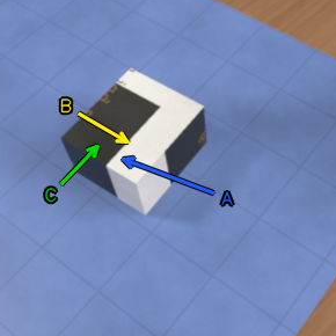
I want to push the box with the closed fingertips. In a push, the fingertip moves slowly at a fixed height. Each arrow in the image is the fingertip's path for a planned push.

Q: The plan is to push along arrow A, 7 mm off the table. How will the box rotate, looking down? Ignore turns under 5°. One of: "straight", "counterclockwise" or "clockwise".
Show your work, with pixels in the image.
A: The push goes from (212, 192) to (123, 159).
In the image, it goes mostly left.
The center of mass is at (137, 140). Projected to the push's height, it's at (140, 151).
The push's line passes below the center of mass.
Pushing left, below the center of mass, turns it clockwise.
Answer: clockwise
